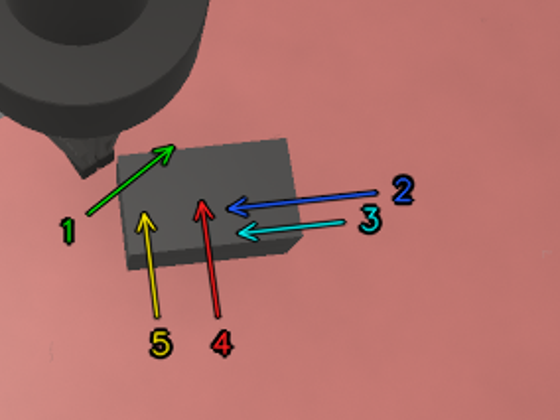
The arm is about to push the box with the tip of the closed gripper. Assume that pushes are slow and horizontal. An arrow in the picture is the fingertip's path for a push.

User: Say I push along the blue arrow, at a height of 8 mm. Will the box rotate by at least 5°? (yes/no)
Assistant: no
